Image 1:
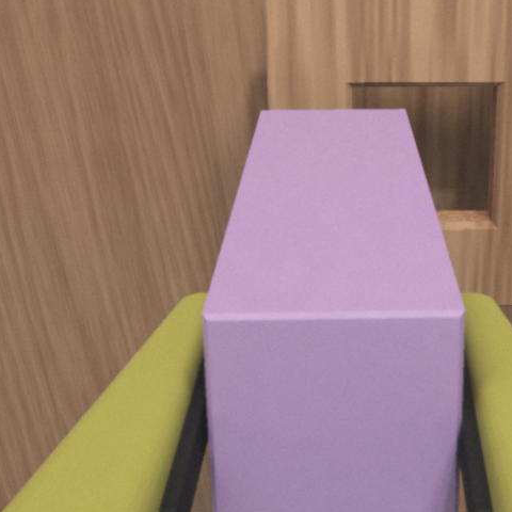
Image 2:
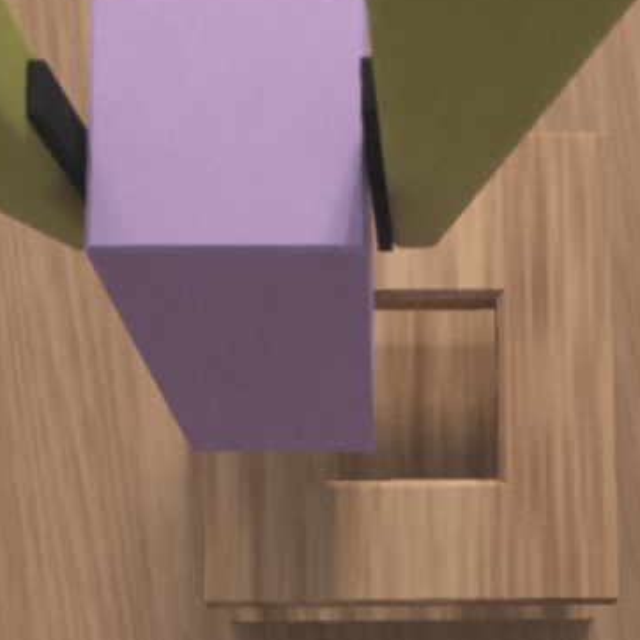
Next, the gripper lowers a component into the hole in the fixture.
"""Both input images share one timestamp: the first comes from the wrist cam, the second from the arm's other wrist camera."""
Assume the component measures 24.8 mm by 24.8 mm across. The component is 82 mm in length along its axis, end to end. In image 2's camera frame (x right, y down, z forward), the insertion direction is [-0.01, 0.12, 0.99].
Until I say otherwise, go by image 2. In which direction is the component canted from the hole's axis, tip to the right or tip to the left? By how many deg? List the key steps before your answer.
Tip at (284, 364)
50 mm back along its center line: (255, 239)
If it were straight, that would be at (248, 254)
The difference has a component of 7.3 px to the right
At about 9.28 px/mm, that's 7.3 / 9.28 = 0.8 mm
Its tail end leans asin(0.8 / 50) = 1° that way, so its tip points to the left
Answer: 1 deg left

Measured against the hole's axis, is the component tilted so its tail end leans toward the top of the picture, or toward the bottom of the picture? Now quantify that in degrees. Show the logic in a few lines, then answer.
Tip at (284, 364)
50 mm back along its center line: (255, 239)
If it were straight, that would be at (248, 254)
The difference has a component of 14.7 px toward the top of the picture
At about 9.0 px/mm, that's 14.7 / 9.0 = 1.6 mm
Its tail end leans asin(1.6 / 50) = 2° that way, so its tip points toward the bottom of the picture
Answer: 2 deg up

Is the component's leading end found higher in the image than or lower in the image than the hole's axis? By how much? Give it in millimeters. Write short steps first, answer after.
Tip at (284, 364), hole at (405, 387)
Gap along the axis ≈ 12.4 mm
Pushed straight in, it lands at (290, 384)
Its miss has a component of 2.6 px toward the top of the picture
Scale that way ≈ 6.74 px/mm
Offset = 2.6 / 6.74 = 0.4 mm
Answer: 0.4 mm higher

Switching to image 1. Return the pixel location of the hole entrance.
(424, 157)

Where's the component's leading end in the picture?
(334, 177)

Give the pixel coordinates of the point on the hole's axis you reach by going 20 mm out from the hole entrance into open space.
(432, 194)

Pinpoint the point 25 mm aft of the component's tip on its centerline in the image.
(334, 226)

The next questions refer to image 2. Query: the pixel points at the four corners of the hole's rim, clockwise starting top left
(313, 297), (497, 296), (499, 478), (313, 479)

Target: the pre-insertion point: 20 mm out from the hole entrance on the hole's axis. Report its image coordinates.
(405, 353)

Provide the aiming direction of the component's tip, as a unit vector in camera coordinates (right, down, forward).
[-0.03, 0.15, 0.99]

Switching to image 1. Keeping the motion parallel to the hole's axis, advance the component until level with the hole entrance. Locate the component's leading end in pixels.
(335, 155)
